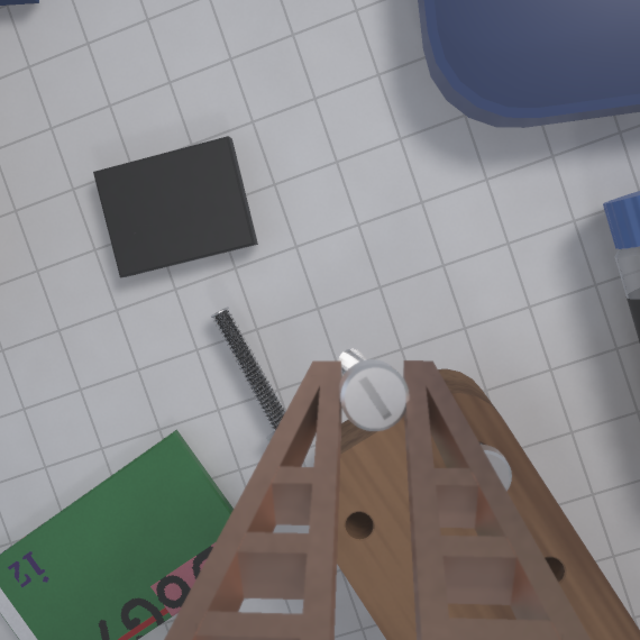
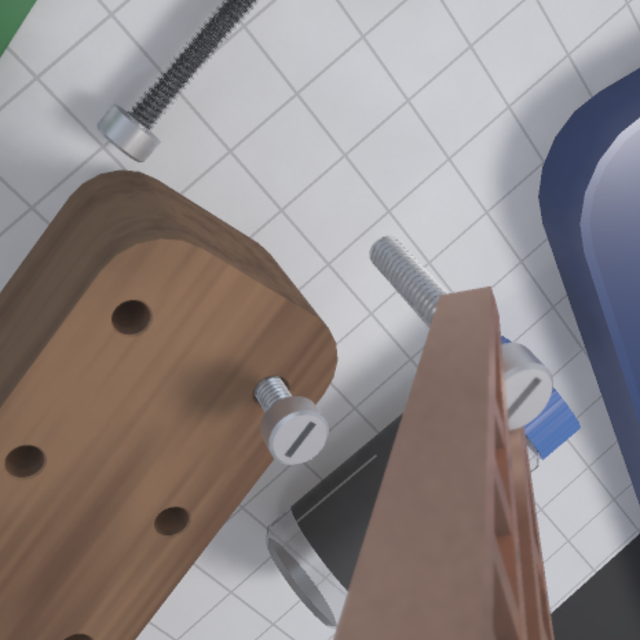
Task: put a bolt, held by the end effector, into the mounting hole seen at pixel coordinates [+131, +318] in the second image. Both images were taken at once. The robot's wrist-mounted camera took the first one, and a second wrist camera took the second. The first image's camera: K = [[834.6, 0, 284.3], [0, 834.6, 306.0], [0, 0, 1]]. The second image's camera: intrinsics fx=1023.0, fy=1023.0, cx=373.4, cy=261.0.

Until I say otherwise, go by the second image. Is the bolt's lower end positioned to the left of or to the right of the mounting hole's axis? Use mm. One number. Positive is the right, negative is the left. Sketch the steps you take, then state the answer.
Tip at [384, 250], mounting hole at [131, 318]
Gap along the axis ≈ 17.6 mm
Pushed straight in, it lands at [345, 213]
Its miss has a component of 221.6 px to the right
Scale that way ≈ 5.47 px/mm
Offset = 221.6 / 5.47 = 40.5 mm
Answer: +40.5
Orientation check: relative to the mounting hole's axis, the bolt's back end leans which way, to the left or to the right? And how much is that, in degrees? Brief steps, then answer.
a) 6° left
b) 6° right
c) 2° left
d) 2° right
Tip at [384, 250]
30 mm back along its center line: [472, 347]
If it were straight, that would be at [466, 330]
The difference has a component of 7.5 px to the right
At about 6.24 px/mm, that's 7.5 / 6.24 = 1.2 mm
Its back end leans asin(1.2 / 30) = 2° that way, so its tip points to the left
Answer: d
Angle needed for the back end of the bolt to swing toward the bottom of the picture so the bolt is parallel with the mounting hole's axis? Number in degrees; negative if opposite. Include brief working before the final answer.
Tip at [384, 250]
30 mm back along its center line: [472, 347]
If it were straight, that would be at [466, 330]
The difference has a component of 19.2 px toward the bottom of the picture
At about 5.98 px/mm, that's 19.2 / 5.98 = 3.2 mm
Its back end leans asin(3.2 / 30) = 6° that way, so its tip points toward the top of the picture
Answer: -6
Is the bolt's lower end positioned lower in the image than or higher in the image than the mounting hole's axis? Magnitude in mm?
13.3 mm higher
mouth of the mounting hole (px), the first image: [359, 526]
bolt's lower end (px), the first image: [351, 362]
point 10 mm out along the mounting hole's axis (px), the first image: [358, 541]
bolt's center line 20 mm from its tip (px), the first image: [361, 376]
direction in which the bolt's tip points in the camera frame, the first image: [-0.01, -0.07, 1.00]
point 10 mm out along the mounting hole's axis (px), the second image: [143, 344]
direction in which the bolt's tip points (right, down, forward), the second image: [-0.42, -0.48, 0.77]
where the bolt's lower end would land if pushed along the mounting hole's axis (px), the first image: [353, 351]
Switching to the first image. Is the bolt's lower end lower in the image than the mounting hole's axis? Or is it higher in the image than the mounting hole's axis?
higher
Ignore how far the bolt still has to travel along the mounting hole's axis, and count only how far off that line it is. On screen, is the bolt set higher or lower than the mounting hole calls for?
higher
